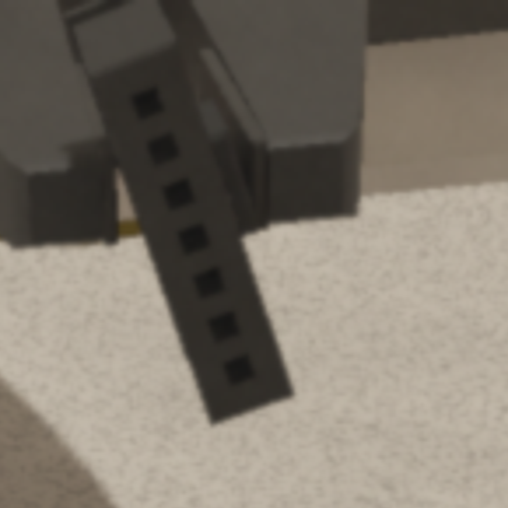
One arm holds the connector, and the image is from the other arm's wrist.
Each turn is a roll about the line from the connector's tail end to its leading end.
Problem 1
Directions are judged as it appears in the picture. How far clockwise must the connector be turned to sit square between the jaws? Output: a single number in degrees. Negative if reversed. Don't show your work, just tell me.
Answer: 16.6
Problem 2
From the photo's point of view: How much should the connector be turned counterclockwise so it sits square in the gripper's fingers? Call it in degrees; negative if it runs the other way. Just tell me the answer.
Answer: -16.6
